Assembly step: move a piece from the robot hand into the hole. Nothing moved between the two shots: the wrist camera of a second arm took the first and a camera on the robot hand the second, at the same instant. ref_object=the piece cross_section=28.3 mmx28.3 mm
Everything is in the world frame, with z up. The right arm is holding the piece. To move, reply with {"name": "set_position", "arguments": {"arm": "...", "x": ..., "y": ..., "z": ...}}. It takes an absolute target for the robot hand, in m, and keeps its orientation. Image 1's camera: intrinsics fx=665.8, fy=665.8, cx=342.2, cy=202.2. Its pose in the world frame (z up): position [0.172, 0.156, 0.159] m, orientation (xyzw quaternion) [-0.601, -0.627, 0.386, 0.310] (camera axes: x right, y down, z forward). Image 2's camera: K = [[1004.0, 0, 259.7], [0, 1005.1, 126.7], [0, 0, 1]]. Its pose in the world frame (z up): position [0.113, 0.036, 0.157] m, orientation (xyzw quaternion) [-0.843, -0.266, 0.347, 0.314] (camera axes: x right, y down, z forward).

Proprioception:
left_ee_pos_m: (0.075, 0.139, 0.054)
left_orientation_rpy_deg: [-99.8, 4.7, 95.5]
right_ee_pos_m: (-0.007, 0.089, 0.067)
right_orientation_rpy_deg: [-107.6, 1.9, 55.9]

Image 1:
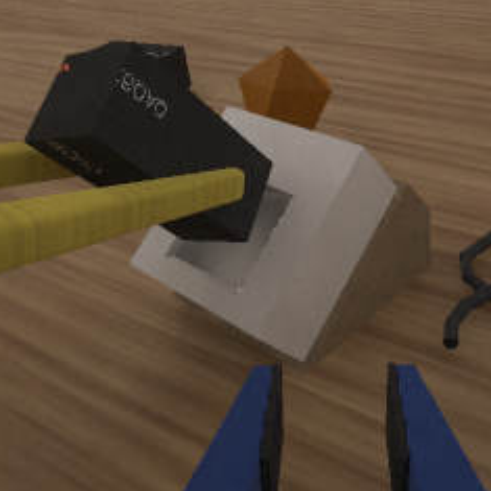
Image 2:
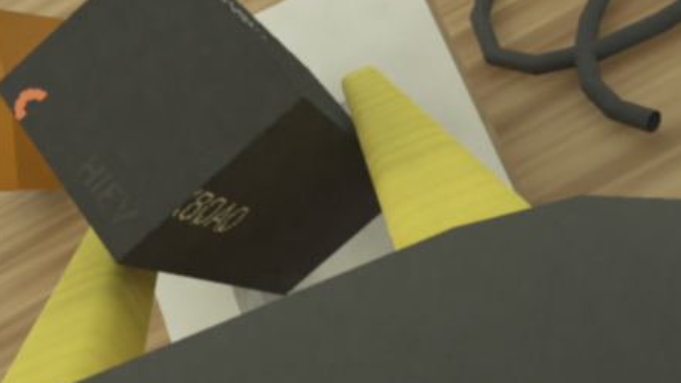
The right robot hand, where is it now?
(-0.007, 0.089, 0.067)
